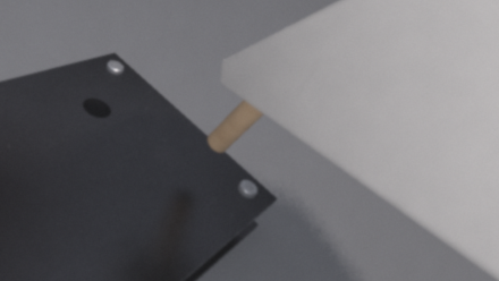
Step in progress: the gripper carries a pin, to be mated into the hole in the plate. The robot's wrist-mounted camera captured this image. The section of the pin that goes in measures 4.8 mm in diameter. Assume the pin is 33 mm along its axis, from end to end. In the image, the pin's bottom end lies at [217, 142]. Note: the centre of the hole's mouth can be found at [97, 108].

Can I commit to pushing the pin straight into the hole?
Not yet. Swing the pin's back end 8 degrees left and 13 degrees away from the camera, pivoting on its bottom. Shift the pin 0.0266 m left and 0.0027 m away from the camera. Then slide it straight in.
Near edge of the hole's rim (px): [91, 115]
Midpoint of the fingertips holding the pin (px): [250, 74]
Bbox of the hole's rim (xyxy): [82, 98, 110, 118]
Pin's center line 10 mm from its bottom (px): [242, 117]
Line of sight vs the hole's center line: 53 degrees
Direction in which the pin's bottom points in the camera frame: [-0.45, 0.60, 0.66]
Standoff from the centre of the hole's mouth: 0.0086 m
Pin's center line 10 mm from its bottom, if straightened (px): [238, 107]
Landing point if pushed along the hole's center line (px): [200, 170]
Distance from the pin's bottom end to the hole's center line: 0.0268 m
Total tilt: 16 degrees
